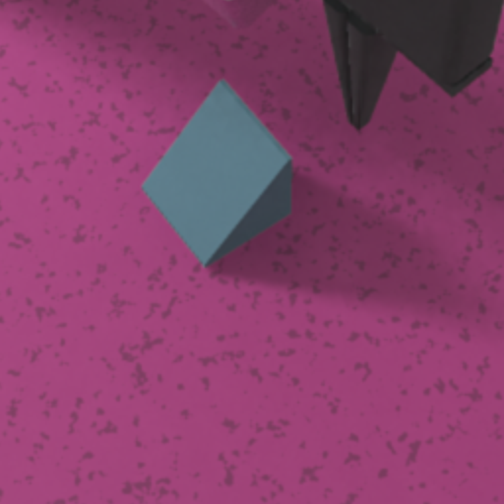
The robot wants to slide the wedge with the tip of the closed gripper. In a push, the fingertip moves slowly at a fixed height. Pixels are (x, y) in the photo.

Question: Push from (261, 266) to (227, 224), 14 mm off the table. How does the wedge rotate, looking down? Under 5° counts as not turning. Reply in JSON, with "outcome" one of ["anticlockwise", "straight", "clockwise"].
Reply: {"outcome": "clockwise"}
